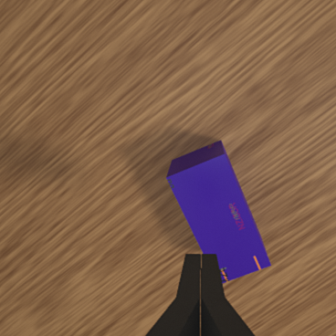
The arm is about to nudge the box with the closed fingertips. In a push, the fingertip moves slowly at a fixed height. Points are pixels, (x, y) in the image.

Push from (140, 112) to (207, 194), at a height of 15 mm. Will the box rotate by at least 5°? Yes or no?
No
